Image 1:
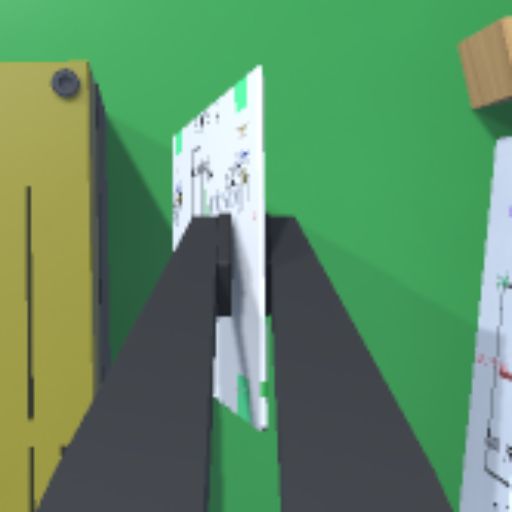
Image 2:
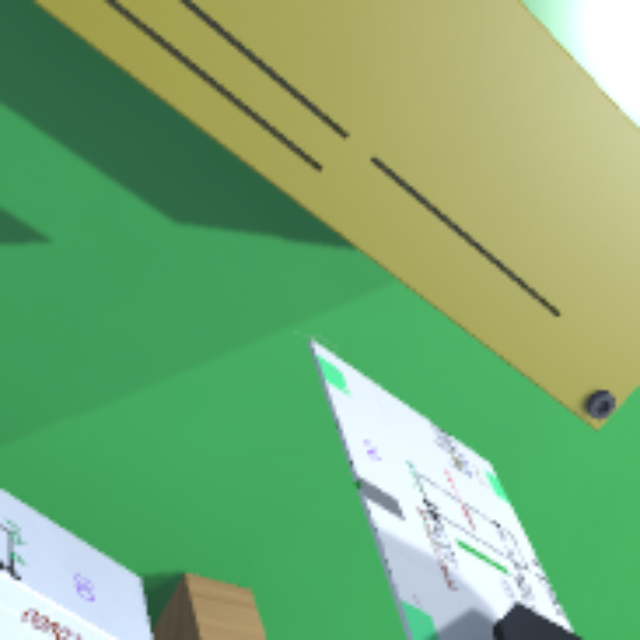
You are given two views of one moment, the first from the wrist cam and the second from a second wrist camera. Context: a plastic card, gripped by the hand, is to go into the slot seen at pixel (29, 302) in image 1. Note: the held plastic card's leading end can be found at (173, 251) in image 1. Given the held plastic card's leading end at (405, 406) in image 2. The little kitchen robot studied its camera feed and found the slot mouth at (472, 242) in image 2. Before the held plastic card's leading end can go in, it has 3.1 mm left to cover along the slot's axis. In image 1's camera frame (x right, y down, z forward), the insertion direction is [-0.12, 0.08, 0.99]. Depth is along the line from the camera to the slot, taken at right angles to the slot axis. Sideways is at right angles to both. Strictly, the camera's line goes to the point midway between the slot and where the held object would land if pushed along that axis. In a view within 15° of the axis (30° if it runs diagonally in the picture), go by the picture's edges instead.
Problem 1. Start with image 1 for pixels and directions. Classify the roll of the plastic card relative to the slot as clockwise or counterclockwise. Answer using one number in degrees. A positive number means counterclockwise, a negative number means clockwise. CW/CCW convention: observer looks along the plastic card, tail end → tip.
-1.4
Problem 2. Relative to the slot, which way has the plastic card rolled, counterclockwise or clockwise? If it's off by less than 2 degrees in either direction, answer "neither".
neither
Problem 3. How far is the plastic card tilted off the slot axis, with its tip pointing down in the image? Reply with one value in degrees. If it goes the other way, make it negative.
1.9
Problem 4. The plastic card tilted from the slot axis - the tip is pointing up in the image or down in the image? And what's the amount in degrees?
1.9 degrees down
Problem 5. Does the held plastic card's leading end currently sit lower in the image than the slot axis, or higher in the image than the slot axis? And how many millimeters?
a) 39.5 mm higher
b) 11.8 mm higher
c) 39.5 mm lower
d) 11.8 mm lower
b
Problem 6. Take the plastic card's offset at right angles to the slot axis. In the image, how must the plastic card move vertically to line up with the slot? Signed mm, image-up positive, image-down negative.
-11.8 mm
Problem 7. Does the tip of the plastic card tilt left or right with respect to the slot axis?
Left
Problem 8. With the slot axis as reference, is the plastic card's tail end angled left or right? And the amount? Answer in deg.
6.7 degrees right
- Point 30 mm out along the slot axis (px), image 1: (12, 313)
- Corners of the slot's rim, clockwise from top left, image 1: (25, 191), (30, 191), (33, 415), (28, 415)
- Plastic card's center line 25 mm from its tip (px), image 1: (192, 250)
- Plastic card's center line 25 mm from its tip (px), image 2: (438, 483)
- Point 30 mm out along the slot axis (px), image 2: (533, 305)
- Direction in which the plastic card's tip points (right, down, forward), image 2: [-0.28, -0.63, 0.72]
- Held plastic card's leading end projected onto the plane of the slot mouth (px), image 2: (401, 399)
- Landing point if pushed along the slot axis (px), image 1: (173, 251)
